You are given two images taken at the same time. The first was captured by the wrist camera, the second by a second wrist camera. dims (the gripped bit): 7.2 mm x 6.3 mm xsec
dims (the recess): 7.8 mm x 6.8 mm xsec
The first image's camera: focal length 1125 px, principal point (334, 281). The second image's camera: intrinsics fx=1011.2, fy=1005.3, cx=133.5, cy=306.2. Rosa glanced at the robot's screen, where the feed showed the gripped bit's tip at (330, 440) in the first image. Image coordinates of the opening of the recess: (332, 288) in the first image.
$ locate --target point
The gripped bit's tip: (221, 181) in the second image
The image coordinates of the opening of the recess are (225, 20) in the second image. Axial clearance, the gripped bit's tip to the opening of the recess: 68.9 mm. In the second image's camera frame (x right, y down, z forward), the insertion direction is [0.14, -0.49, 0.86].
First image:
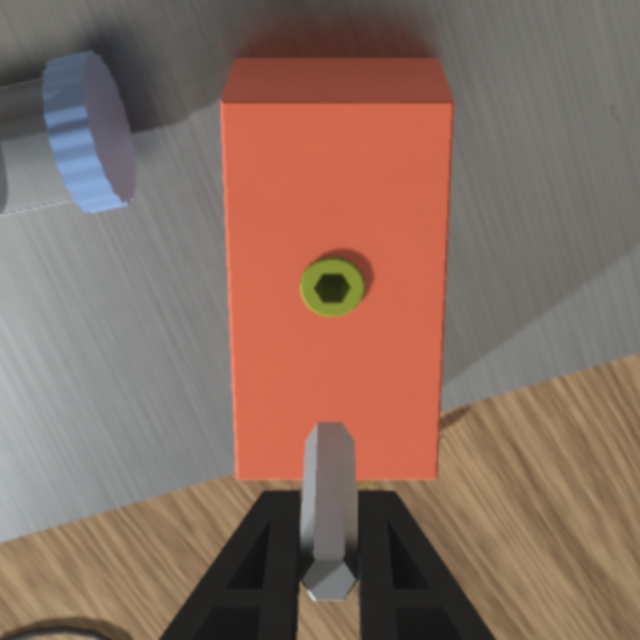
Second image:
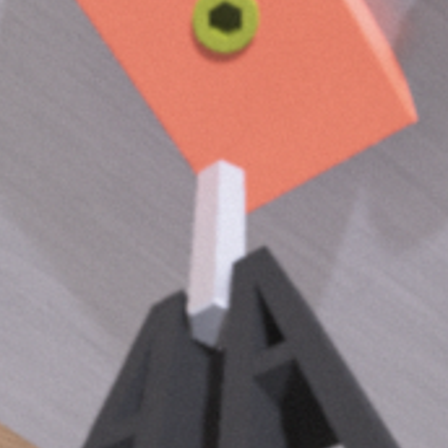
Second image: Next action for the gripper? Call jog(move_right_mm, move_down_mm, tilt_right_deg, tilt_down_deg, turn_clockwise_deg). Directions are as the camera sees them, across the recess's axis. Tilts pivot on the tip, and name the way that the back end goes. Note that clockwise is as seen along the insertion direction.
jog(-4.3, -5.6, -3, -4, 0)
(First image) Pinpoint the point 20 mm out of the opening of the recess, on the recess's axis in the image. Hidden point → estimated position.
(332, 332)
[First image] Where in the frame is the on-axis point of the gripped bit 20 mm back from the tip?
(329, 510)
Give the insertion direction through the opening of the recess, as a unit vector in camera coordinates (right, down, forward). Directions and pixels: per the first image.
[0.00, -0.41, 0.91]
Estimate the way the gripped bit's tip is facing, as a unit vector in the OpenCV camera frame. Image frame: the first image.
[0.00, -0.32, 0.95]
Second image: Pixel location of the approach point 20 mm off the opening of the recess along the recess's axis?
(217, 47)
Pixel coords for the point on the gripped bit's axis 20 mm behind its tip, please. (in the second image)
(218, 254)
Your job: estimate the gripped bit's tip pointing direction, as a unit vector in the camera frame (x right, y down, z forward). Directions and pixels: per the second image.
[0.09, -0.56, 0.82]
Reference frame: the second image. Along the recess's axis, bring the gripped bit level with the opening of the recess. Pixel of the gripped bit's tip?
(245, 49)
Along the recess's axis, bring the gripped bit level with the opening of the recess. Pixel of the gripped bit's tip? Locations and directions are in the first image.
(331, 256)
